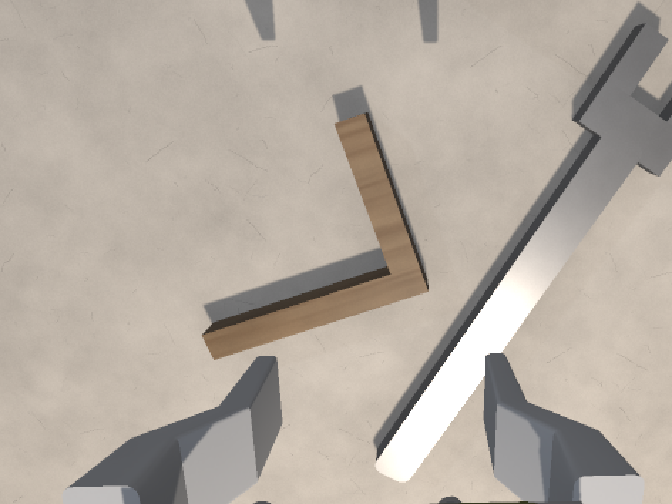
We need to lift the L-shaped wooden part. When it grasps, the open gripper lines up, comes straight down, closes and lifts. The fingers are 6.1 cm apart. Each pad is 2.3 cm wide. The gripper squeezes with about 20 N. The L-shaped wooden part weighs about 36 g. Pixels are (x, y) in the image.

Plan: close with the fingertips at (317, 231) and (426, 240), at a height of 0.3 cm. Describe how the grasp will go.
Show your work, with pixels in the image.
Way in: clear.
The fingers overlap it by 1.5 cm from their tips.
Width at the pads: 2.6 cm
Once gripped, the pads press on it head-on.
Weight: about 36 g
Center of mass: (341, 263), 3.4 cm horizontally from the middle of where it's gripped
The pads can hold that.
Answer: It's held firmly, and lifts cleanly.
